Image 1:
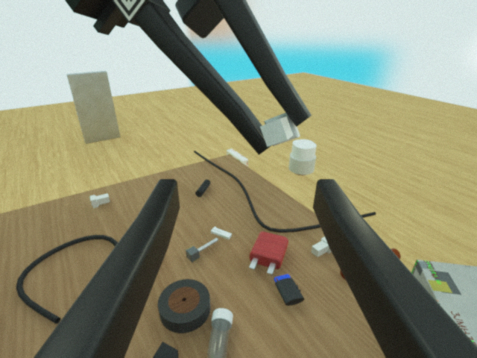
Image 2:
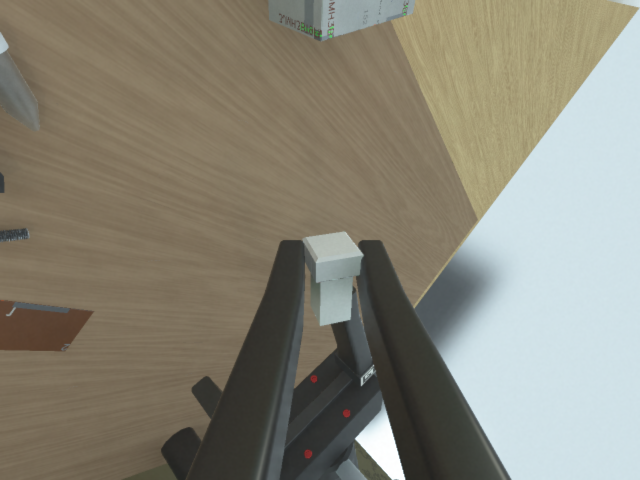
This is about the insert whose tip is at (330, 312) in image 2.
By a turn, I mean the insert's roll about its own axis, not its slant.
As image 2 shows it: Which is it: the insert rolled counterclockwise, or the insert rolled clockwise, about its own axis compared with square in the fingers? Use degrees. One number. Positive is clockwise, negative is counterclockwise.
-17
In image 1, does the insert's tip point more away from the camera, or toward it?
Toward
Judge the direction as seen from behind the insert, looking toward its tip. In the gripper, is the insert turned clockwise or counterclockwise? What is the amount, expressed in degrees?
17° counterclockwise
